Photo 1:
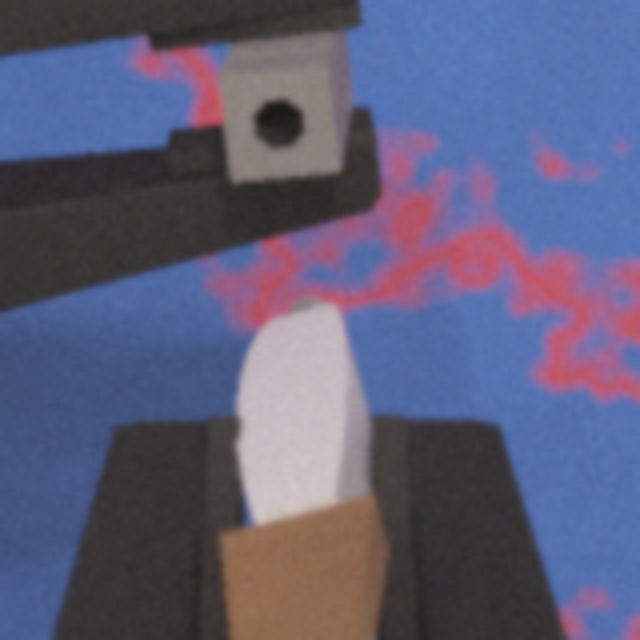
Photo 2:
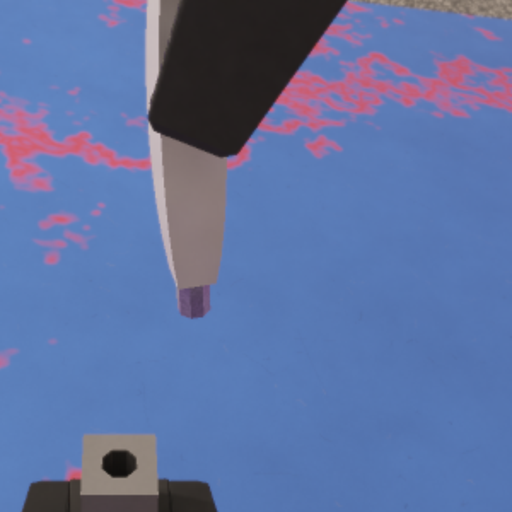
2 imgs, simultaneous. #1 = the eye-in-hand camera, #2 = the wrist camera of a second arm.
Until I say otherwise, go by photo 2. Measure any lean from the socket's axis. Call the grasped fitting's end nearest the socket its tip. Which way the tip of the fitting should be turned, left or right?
It should be turned to the left.
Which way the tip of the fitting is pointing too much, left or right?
It points too much to the right.
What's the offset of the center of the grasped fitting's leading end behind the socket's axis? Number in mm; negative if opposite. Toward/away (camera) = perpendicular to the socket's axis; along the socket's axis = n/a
3.8
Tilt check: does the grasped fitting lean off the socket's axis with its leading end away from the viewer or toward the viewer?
Toward
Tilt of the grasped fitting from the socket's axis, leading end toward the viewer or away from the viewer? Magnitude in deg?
4.0° toward
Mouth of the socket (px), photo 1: (279, 123)
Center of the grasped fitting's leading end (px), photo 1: (309, 319)
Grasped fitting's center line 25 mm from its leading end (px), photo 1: (306, 443)
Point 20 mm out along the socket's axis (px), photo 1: (256, 200)
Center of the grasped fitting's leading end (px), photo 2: (193, 309)
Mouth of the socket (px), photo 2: (119, 463)
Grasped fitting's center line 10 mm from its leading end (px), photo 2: (190, 236)
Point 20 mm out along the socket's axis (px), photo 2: (119, 346)
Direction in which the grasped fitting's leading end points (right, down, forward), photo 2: [0.08, 0.87, 0.48]
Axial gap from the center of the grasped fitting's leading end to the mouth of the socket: 22.8 mm
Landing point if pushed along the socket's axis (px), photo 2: (185, 442)
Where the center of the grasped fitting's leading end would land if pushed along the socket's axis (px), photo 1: (328, 216)
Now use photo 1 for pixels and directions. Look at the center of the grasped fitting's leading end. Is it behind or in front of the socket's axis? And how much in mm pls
7.1 mm behind
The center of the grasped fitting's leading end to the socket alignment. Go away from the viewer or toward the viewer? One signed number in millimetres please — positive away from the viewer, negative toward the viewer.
-7.1
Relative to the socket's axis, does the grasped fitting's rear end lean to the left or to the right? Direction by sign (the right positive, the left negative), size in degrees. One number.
2.4
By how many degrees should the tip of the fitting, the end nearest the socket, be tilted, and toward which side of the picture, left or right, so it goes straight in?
2.4° to the right
